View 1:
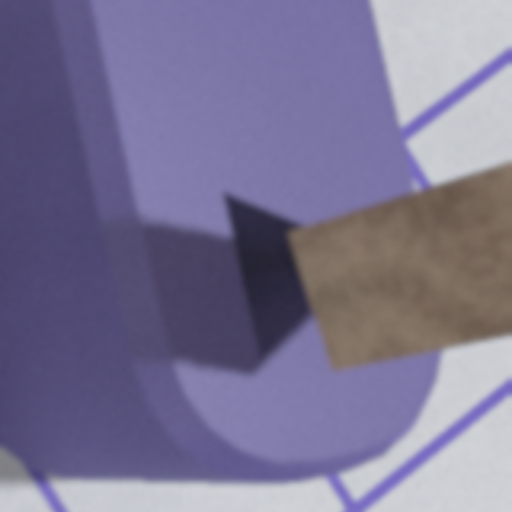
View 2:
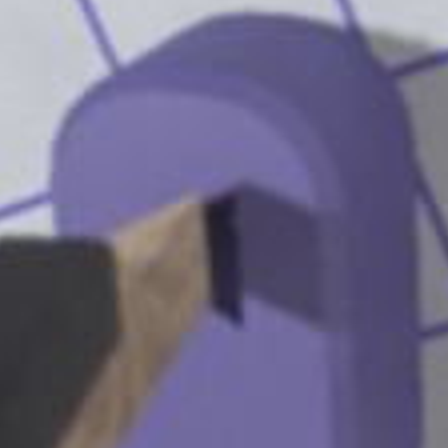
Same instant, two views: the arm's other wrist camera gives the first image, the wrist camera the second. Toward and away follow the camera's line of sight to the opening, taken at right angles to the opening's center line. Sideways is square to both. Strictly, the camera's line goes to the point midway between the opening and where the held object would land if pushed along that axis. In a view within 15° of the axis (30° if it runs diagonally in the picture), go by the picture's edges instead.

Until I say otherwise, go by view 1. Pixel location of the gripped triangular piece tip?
[343, 296]
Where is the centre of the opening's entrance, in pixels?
[283, 267]
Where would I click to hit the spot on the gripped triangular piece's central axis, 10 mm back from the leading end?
[482, 260]
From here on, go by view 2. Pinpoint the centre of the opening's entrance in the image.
[199, 257]
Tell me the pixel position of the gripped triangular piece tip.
[171, 242]
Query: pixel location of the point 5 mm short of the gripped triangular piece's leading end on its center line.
[148, 275]
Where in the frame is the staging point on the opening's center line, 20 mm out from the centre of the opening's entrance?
[78, 363]
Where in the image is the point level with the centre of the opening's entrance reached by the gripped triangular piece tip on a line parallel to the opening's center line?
[189, 227]
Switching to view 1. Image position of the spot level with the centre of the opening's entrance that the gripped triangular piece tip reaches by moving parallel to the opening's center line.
[299, 300]
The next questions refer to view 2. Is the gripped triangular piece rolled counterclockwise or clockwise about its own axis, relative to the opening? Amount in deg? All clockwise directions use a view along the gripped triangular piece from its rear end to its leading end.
1.9° clockwise
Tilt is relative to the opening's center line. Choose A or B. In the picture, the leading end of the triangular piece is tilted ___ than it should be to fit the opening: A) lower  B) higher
B
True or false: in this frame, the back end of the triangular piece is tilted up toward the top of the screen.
False
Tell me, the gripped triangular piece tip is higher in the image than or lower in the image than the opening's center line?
Higher
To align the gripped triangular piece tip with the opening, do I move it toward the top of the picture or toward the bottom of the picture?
Down
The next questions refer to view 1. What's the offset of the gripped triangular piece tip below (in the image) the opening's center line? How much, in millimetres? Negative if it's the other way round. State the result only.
+2.3
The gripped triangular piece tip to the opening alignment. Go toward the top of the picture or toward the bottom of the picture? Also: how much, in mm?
2.3 mm up
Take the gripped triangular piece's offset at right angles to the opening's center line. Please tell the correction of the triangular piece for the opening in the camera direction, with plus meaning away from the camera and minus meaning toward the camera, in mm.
-0.8 mm
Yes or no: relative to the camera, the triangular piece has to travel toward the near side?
Yes
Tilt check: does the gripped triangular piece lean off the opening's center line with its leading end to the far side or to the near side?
Far side
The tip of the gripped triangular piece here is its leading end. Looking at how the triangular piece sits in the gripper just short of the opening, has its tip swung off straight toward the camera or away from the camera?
Its tip has swung 5.2° away from the camera.
